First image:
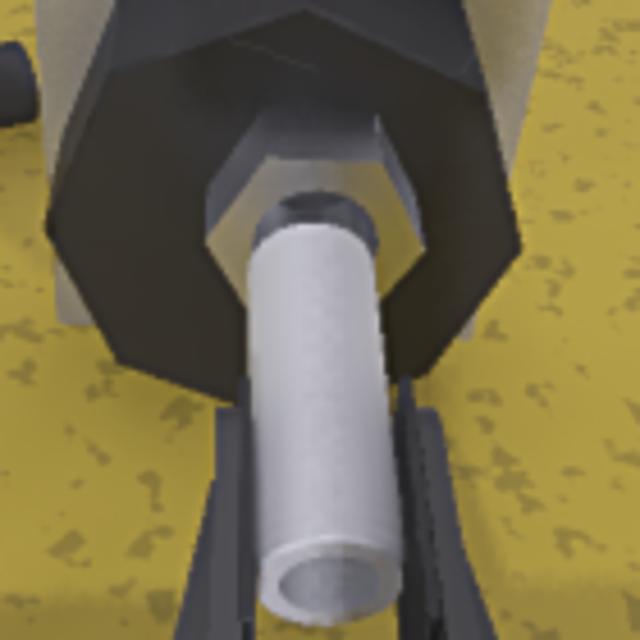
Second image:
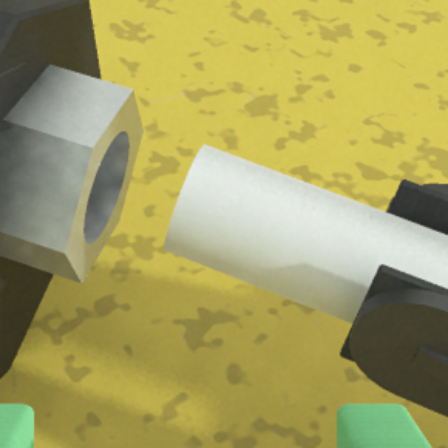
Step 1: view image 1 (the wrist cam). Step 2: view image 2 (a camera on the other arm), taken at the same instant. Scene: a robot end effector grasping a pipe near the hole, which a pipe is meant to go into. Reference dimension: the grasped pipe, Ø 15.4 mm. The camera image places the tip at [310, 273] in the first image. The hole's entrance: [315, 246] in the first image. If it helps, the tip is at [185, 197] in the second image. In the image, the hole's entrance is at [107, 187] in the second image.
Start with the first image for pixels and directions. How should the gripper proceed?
Swing the pipe's back end 5° to the near side, pivoting on its tip. Shift the pipe 0.08 cm right and 0.42 cm to the far side. Then guide it straight in.
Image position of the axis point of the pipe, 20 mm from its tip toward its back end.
[317, 390]
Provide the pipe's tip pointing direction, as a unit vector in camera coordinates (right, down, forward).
[0.00, -0.78, 0.62]
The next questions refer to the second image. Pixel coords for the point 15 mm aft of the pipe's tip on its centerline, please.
[288, 236]
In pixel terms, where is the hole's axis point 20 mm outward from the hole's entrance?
[240, 230]
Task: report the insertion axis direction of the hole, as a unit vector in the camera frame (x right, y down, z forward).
[-0.94, -0.27, 0.21]
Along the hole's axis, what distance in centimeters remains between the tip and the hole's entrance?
1.18 cm
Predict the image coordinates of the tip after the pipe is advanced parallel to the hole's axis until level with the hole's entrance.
[105, 172]
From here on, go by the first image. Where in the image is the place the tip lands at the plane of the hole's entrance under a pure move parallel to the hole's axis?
[306, 219]
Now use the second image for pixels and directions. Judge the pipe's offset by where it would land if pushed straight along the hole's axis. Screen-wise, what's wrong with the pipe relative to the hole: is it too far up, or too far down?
It's too far up on the screen.
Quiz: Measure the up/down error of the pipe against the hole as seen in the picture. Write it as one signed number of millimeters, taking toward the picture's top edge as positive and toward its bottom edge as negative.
+2.0 mm
